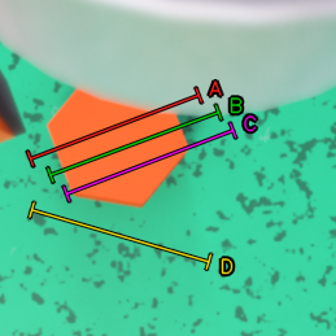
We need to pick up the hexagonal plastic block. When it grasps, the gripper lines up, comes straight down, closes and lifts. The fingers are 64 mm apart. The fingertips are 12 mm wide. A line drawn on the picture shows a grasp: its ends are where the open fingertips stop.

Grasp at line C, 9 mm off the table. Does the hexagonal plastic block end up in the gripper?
Yes.
